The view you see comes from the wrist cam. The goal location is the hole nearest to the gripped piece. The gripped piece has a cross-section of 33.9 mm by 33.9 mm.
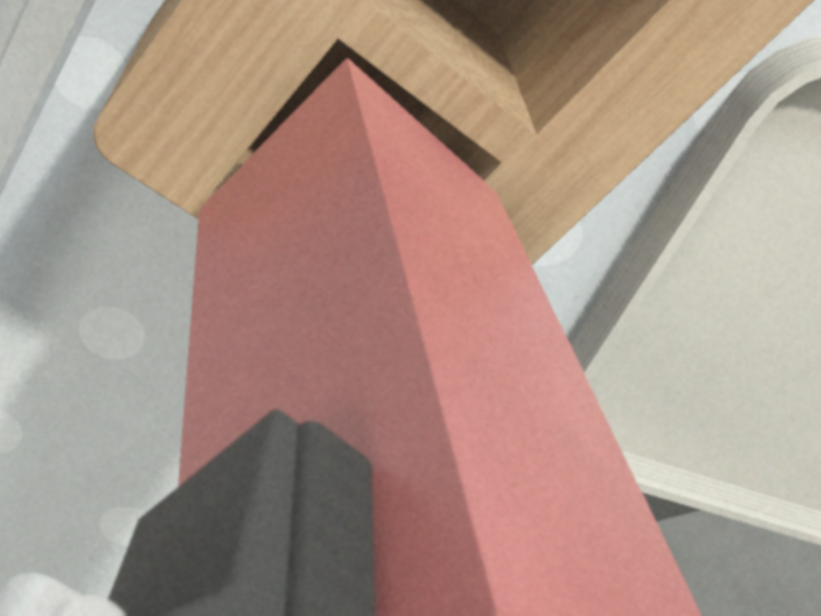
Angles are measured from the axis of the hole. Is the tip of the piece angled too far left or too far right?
Too far left
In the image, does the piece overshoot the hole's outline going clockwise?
Yes.
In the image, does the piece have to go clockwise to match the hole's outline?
No.
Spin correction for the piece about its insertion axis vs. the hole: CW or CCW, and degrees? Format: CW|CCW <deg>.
CCW 6
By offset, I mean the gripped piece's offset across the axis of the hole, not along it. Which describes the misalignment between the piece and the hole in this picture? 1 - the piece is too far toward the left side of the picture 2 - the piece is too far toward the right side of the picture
1
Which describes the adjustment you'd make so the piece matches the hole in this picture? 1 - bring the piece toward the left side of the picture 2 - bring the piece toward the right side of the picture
2
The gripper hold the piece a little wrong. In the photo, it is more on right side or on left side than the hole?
Left side
